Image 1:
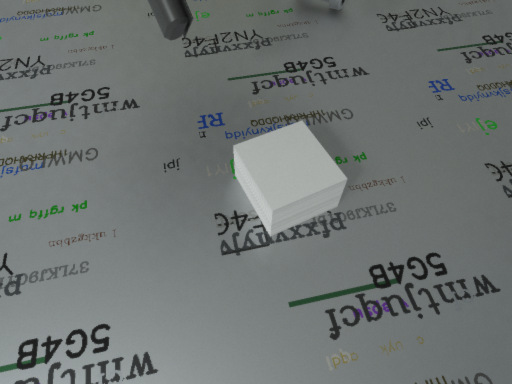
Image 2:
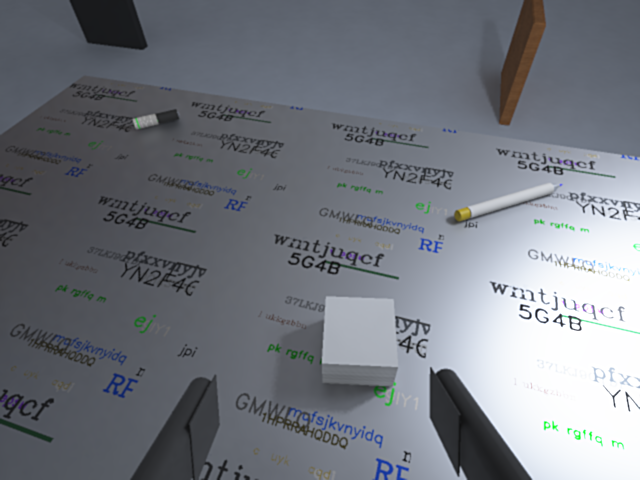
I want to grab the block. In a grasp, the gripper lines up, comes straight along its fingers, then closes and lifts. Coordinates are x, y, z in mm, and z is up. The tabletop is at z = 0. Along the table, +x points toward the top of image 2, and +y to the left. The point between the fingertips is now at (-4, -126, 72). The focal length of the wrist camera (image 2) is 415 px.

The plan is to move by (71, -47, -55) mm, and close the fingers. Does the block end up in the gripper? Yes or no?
No

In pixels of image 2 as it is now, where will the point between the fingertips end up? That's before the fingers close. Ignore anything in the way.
(402, 314)
